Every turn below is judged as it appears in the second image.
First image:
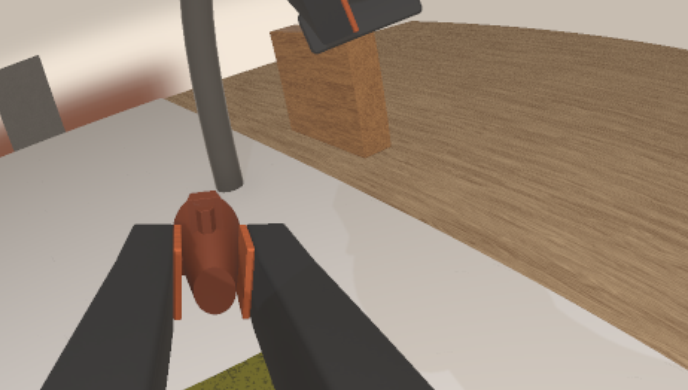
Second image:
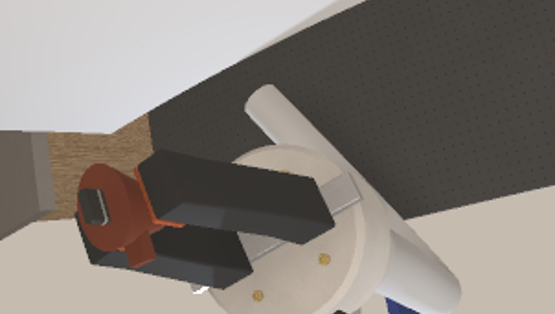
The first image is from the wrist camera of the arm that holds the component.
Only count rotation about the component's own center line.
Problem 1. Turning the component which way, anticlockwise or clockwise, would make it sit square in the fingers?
anticlockwise
